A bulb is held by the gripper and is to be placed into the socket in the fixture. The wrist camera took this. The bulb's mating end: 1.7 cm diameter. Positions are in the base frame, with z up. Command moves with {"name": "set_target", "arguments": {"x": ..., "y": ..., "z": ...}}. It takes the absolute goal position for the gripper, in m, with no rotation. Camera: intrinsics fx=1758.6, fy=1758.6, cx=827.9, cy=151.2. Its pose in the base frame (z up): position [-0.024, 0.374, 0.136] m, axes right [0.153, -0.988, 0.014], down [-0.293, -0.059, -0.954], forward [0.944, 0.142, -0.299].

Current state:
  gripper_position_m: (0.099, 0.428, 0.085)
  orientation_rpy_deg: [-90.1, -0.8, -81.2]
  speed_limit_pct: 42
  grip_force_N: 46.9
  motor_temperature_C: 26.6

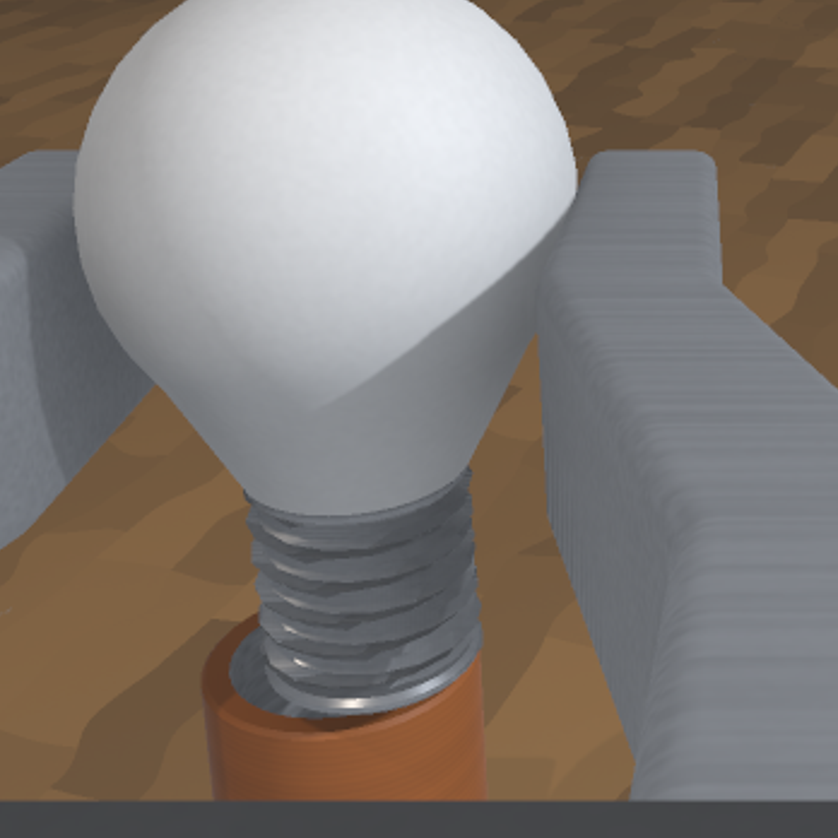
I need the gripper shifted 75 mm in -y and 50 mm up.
{"name": "set_target", "arguments": {"x": 0.099, "y": 0.353, "z": 0.135}}
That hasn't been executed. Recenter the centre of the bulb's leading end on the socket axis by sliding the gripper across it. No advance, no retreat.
{"name": "set_target", "arguments": {"x": 0.103, "y": 0.433, "z": 0.085}}
